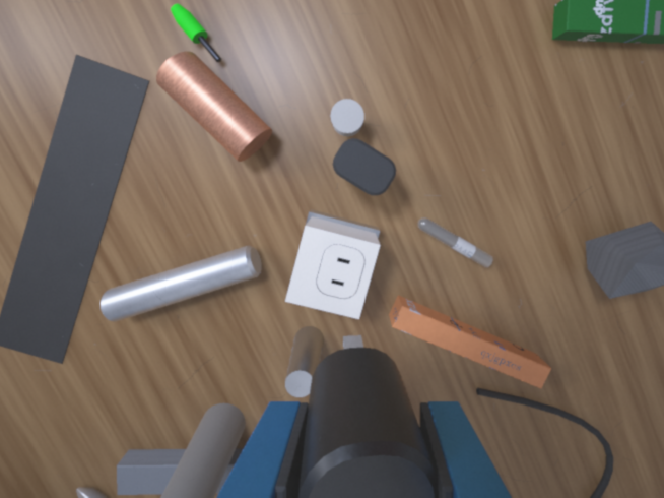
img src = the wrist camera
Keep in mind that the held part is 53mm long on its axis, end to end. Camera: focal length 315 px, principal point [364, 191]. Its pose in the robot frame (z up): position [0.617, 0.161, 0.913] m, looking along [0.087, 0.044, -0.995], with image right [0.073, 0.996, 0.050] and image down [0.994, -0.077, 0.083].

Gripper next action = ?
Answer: Tilt the held part's back end 3° left and 4° farther from the camera, pivoting on its tip. Roll it 15° clockwise, as seen from its back end. Move the held part 5.7 mm left and 6.3 mm closer to the camera. Then guide it straight in.
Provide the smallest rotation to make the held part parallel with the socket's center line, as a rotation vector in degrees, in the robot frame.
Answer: [3, 3, 0]
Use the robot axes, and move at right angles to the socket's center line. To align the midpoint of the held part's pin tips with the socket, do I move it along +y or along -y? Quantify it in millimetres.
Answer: 5.0 mm -y
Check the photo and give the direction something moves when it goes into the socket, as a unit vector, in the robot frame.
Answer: [0.00, 0.00, -1.00]
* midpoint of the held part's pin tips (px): [352, 355]
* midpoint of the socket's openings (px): [340, 271]
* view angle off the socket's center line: 19°
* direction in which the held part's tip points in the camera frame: [-0.10, -0.02, 0.99]
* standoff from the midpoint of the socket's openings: 67.5 mm
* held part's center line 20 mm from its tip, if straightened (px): [353, 398]
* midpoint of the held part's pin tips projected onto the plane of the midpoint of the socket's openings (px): [350, 282]
